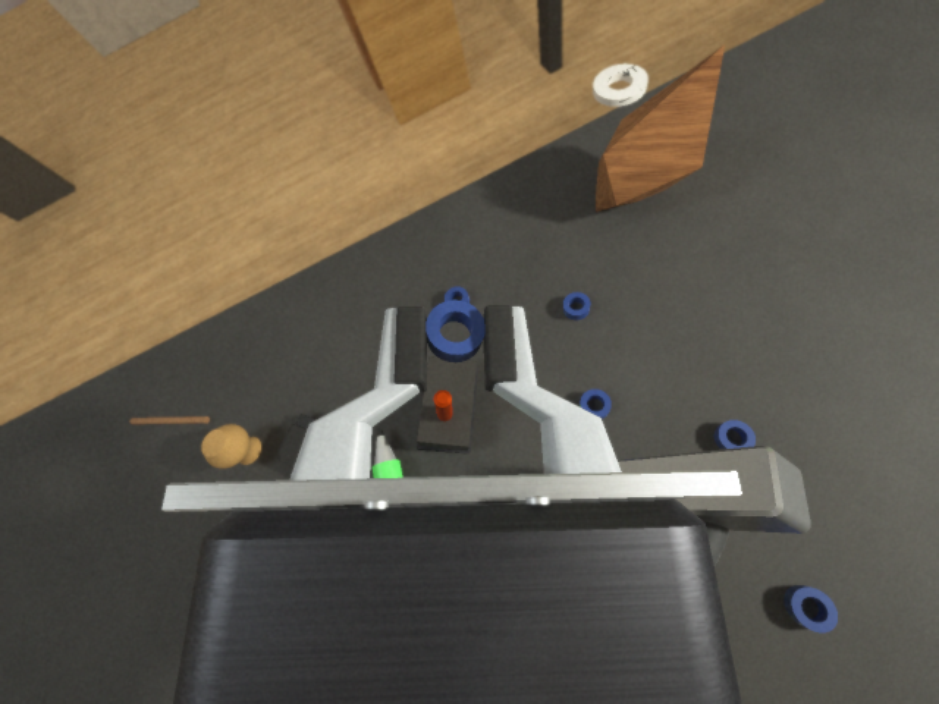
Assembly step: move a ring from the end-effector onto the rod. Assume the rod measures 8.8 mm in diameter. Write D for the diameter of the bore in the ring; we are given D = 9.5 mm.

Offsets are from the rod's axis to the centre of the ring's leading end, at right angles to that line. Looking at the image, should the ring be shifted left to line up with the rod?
Yes
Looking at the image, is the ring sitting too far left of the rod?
No
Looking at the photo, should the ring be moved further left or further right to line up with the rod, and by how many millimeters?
Further left, 6.3 mm
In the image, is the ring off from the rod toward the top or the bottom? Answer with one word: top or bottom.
bottom
